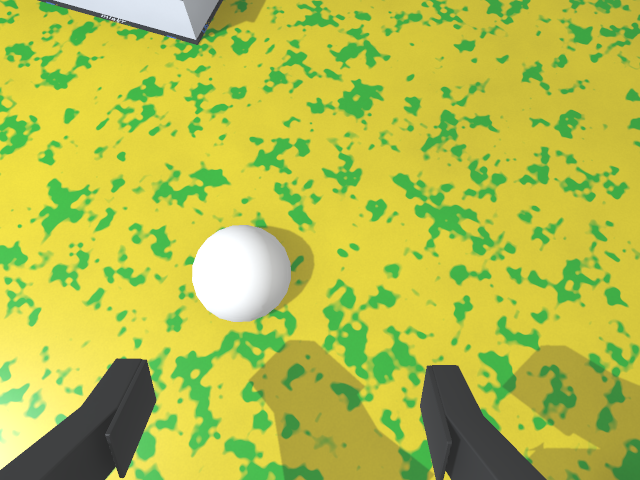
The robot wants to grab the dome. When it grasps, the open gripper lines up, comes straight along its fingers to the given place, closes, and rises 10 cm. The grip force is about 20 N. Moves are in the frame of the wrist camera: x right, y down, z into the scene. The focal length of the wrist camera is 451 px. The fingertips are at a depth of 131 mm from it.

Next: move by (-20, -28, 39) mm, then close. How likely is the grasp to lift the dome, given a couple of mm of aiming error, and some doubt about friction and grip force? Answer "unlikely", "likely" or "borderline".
borderline

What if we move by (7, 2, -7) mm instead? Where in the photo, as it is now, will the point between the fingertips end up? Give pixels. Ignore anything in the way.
(312, 396)

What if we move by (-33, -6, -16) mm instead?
(152, 379)

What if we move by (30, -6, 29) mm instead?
(376, 340)

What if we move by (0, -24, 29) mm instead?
(293, 290)

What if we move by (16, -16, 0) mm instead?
(343, 326)

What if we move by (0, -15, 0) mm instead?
(287, 330)
